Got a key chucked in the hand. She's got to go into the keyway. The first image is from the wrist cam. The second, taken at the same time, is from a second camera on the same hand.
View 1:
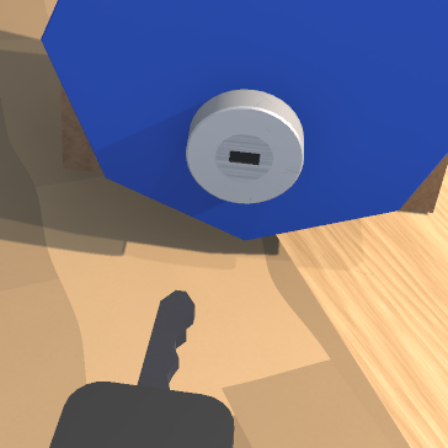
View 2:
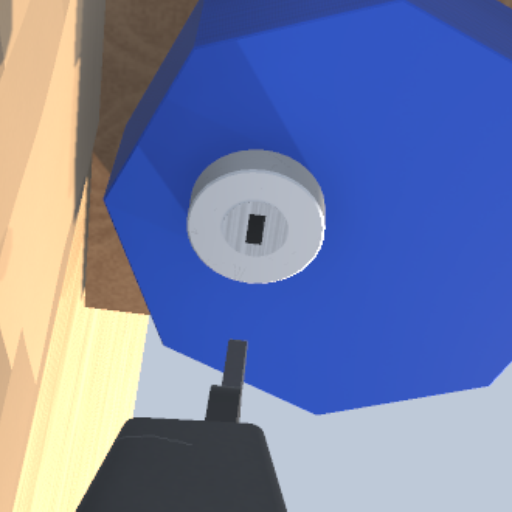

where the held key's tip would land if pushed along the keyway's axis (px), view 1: [201, 158]
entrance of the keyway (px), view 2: [255, 229]
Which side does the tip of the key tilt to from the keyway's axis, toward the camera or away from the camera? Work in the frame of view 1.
toward
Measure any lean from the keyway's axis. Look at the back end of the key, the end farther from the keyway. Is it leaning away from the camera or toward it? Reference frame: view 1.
Away
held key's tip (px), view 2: [238, 345]
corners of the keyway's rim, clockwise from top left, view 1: [230, 150], [260, 153], [258, 165], [228, 161]
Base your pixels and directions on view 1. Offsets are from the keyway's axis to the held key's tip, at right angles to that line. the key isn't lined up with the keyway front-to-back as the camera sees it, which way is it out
back, away from the camera
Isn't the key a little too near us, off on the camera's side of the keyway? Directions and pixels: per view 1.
No
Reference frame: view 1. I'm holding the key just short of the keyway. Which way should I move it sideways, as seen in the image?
Right.
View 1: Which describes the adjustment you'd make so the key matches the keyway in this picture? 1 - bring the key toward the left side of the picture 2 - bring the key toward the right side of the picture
2
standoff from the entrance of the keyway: 42.2 mm
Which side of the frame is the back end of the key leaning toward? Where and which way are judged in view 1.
Left
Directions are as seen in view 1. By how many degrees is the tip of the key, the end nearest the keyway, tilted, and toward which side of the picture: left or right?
4° to the right
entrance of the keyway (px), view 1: [244, 157]
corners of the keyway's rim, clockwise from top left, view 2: [249, 213], [265, 215], [261, 244], [245, 242]
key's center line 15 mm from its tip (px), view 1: [164, 361]
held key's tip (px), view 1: [180, 295]
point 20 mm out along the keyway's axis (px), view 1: [240, 216]
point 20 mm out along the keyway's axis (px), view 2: [249, 298]
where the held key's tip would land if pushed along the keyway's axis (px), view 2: [253, 186]
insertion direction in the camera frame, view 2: [0.04, -0.51, 0.86]
